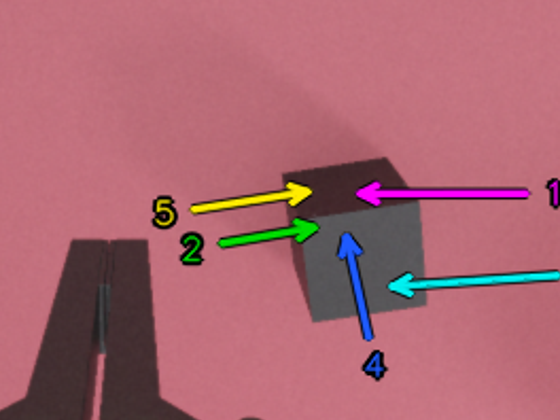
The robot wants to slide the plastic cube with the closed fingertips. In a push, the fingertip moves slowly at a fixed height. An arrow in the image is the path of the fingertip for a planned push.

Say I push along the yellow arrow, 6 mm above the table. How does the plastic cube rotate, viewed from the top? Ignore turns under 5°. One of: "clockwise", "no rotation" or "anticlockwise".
clockwise

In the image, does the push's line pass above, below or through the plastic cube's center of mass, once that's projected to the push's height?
Above it

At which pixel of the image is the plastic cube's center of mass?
(351, 236)

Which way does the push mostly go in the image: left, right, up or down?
right

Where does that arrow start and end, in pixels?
From (193, 209) to (307, 191)
